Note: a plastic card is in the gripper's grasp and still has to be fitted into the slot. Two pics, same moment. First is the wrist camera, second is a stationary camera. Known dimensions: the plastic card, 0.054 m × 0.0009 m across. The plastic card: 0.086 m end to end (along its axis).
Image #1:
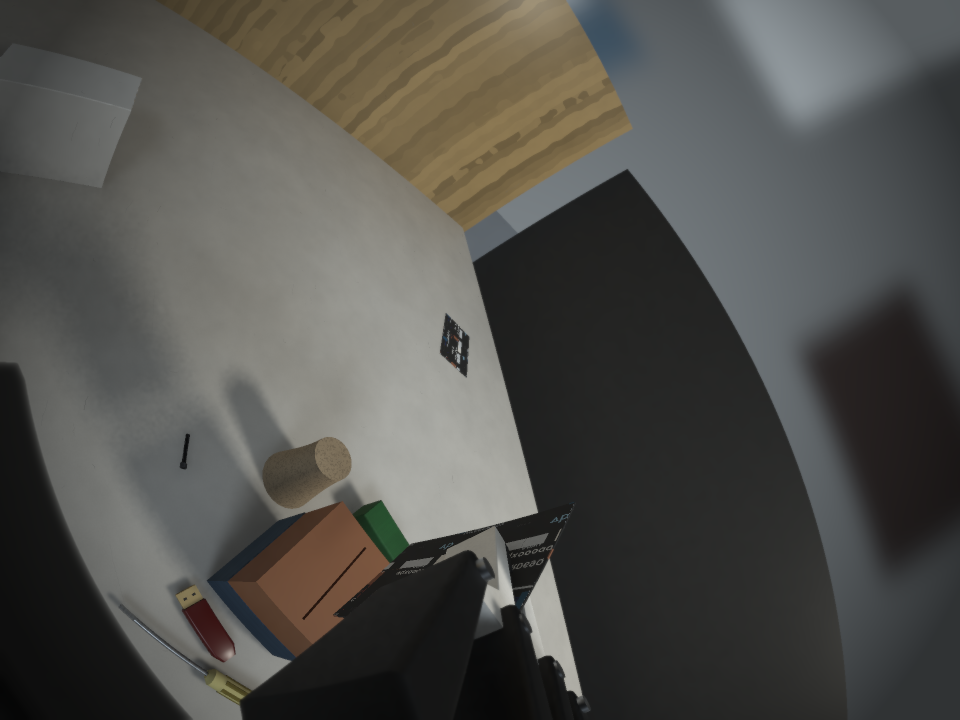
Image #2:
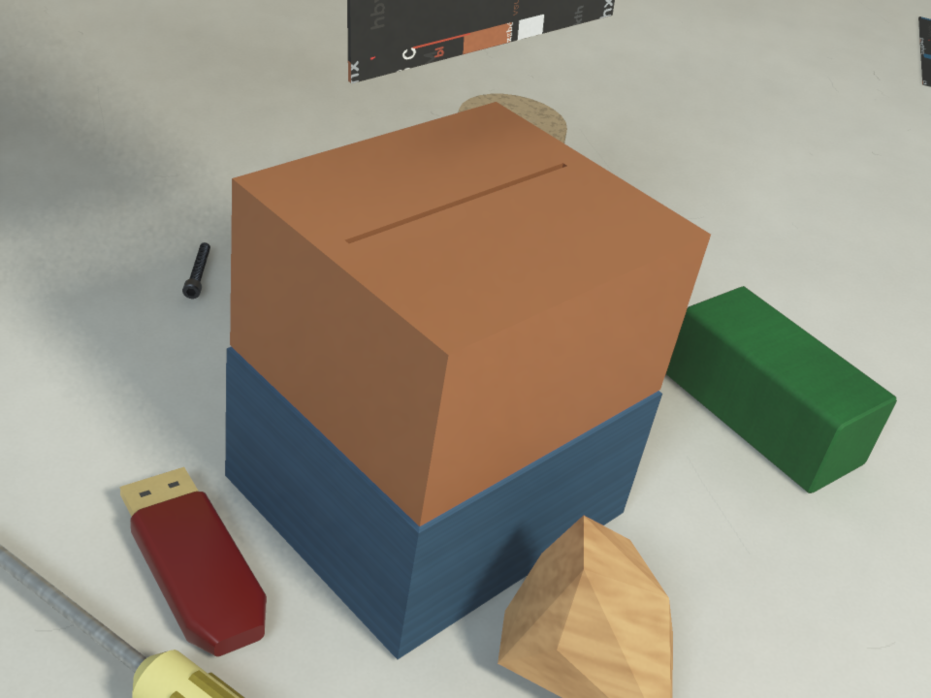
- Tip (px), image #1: (375, 577)
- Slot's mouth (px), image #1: (336, 581)
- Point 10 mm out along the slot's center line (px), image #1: (348, 580)
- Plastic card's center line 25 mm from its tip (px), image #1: (412, 574)
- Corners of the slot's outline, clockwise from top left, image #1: (363, 547), (365, 549), (305, 618), (303, 616)
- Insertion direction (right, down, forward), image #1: [-0.80, 0.43, 0.42]
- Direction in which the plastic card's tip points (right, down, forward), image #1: [-0.75, 0.44, 0.49]
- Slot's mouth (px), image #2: (464, 200)
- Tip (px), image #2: (489, 47)
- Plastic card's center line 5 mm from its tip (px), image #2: (491, 18)
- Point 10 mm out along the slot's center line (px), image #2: (472, 152)
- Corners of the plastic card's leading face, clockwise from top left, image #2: (355, 80), (603, 15), (606, 17), (358, 82)
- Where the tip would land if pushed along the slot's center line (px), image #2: (464, 200)
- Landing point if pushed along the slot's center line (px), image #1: (336, 581)
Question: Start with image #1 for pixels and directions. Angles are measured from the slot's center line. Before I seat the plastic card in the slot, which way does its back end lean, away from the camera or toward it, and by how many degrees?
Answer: Toward the camera, by 5.0 degrees.
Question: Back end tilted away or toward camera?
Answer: toward
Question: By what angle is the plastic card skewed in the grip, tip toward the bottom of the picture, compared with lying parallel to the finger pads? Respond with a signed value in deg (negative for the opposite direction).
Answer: 0.0
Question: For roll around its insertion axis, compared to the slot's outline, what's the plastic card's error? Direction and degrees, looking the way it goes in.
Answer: Clockwise 6.8°
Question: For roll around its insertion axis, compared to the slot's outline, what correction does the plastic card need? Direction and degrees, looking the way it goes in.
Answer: Counterclockwise 6.8°
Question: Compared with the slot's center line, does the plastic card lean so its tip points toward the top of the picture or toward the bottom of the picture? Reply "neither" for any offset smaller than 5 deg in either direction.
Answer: neither
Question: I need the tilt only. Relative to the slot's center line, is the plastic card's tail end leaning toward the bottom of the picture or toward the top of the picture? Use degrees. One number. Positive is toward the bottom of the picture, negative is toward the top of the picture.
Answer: 1.0
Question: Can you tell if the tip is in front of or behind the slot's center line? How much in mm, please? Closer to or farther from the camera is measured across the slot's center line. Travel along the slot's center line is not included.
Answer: 0.0 mm
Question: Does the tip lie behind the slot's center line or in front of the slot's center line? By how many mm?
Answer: 0.0 mm
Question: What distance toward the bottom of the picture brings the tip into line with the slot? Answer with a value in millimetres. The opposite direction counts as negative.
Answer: 0.1
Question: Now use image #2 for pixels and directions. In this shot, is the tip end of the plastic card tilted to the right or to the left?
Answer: It's tilted to the right.
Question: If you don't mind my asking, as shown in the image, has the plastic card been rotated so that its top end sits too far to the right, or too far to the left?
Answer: Its top end sits 4.7° too far to the left.
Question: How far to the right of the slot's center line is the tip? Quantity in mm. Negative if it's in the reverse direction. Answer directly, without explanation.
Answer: 0.0
